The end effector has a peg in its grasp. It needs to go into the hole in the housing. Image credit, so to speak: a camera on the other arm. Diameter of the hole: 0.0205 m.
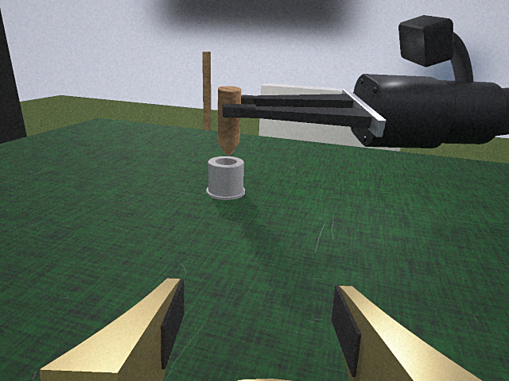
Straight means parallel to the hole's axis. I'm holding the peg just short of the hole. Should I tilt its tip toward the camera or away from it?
Toward the camera.
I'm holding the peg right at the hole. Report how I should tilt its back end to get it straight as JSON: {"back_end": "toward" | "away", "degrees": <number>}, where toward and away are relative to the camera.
{"back_end": "away", "degrees": 7}
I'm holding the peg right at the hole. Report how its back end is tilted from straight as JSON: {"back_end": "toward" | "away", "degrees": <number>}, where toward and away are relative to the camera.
{"back_end": "toward", "degrees": 7}
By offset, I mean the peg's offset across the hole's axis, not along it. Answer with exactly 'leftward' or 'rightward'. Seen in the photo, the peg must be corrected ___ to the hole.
leftward
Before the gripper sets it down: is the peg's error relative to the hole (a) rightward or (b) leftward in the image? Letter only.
a
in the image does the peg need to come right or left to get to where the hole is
left
